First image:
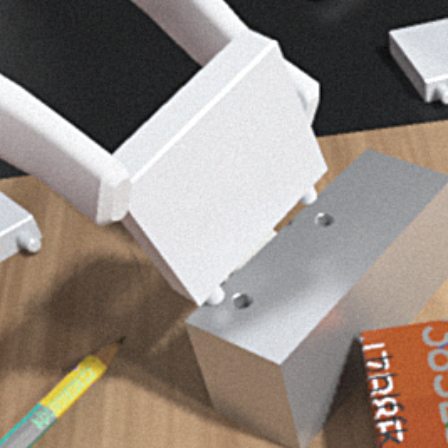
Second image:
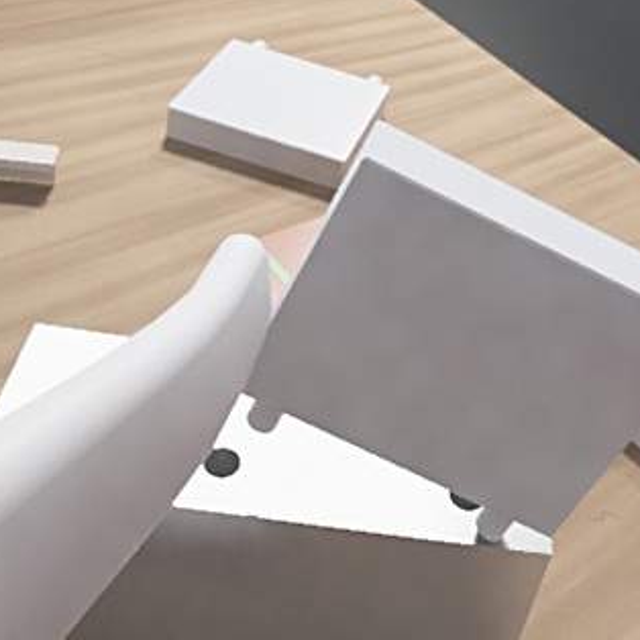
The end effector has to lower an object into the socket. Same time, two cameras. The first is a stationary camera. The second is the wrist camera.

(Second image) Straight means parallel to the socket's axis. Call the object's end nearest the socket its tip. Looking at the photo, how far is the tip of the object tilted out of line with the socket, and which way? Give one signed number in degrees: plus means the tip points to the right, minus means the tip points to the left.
-15°
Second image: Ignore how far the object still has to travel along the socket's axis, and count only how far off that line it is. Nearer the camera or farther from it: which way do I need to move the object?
Farther from it.
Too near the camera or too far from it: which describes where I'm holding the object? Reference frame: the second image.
Too near the camera.
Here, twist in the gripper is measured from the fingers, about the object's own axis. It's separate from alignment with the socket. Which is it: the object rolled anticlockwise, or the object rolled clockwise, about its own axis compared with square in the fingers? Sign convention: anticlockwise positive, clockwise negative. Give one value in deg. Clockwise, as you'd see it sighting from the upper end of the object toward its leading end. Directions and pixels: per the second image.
-7
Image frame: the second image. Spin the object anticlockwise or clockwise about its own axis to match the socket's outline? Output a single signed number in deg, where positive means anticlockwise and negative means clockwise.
8
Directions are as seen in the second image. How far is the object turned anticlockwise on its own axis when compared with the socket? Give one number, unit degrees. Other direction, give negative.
-8
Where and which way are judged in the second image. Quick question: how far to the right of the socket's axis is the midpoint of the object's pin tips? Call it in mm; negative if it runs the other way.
4.1
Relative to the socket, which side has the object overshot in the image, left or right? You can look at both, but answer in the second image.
Right
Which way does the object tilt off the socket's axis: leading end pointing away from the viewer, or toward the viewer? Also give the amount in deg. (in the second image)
Toward, 2°
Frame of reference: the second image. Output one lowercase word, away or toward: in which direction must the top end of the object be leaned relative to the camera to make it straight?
toward
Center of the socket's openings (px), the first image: (285, 258)
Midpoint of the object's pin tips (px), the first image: (263, 247)
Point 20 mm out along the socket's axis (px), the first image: (273, 199)
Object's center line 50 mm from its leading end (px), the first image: (186, 110)
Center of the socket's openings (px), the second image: (346, 479)
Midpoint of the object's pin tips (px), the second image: (375, 476)
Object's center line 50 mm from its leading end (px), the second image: (541, 230)
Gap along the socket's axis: 5.5 mm
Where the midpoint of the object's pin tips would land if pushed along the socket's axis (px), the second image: (368, 501)
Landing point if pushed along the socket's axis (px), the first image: (266, 262)
